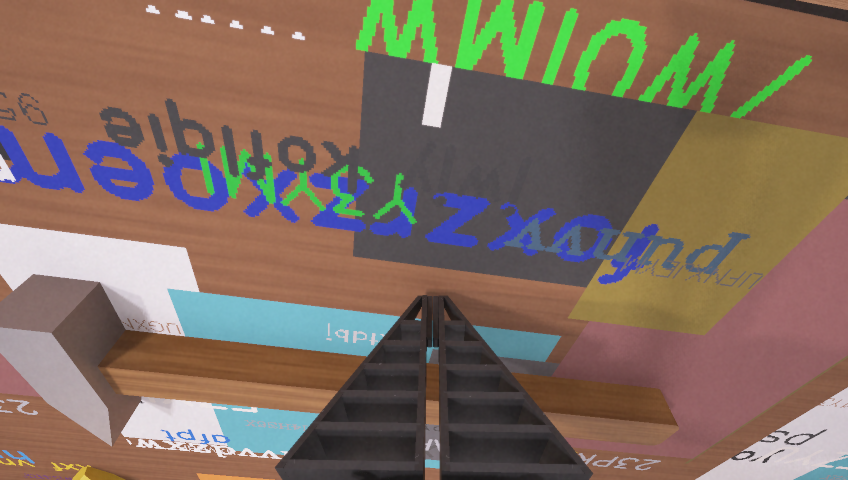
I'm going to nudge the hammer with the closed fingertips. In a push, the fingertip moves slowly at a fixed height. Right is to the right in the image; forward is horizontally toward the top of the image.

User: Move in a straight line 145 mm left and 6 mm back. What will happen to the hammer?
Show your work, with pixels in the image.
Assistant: The push goes from (432, 300) to (26, 304).
In the image, it goes mostly left.
The center of mass is at (136, 365). Projected to the push's height, it's at (146, 351).
The push's line passes above the center of mass.
Pushing left, above the center of mass, turns it counterclockwise.
Answer: It slides, and turns counterclockwise by about 40° (seen from above).
